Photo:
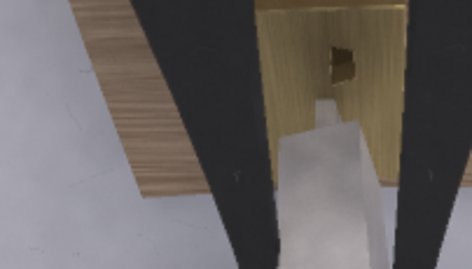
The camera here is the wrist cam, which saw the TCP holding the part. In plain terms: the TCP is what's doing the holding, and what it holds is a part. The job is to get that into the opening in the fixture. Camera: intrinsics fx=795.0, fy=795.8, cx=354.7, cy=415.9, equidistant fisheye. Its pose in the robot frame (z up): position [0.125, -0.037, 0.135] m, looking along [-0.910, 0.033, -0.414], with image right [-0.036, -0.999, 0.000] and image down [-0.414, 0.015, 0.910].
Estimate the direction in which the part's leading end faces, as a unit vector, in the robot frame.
[-0.05, 0.05, -1.00]
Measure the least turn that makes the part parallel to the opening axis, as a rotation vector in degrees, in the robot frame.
[-3, -3, 0]
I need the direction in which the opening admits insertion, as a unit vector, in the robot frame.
[0.00, 0.00, -1.00]
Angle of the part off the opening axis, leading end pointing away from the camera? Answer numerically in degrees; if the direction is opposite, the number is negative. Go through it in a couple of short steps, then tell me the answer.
Leading end at (329, 112)
30 mm back along its center line: (335, 230)
If it were straight, that would be at (326, 237)
The difference has a component of 6.3 px closer to the camera
At about 3.67 px/mm, that's 6.3 / 3.67 = 1.7 mm
Its back end leans asin(1.7 / 30) = 3° that way, so its leading end points farther from the camera
Final answer: 3
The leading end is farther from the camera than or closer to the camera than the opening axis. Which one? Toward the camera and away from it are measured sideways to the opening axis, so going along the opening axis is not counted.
Farther
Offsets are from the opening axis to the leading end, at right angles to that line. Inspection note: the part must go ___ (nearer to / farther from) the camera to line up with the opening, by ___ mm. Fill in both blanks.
Nearer to, 11.6 mm
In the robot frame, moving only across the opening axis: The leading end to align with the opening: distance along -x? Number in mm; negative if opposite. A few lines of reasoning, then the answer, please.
Move right ≈ 2.2 mm, along [-0.07, -1.00, 0.00]
Move farther from the camera ≈ -11.6 mm, along [-1.00, 0.07, 0.00]
x: 2.2 × -0.07 + -11.6 × -1.0 = 11.4 mm
Final answer: -11.4
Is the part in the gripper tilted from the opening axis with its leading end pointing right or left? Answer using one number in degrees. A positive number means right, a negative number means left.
-3
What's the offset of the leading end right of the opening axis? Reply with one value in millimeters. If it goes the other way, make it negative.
-2.2
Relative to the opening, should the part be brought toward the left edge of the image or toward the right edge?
It should be brought toward the right edge.
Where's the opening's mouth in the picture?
(342, 65)
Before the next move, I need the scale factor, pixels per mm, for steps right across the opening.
5.6
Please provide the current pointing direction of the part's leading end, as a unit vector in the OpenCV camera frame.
[-0.05, -0.88, 0.46]
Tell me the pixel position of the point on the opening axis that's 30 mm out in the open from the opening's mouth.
(341, 190)
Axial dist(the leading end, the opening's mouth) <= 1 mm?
Yes
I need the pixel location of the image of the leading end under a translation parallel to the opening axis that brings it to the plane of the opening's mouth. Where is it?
(329, 111)
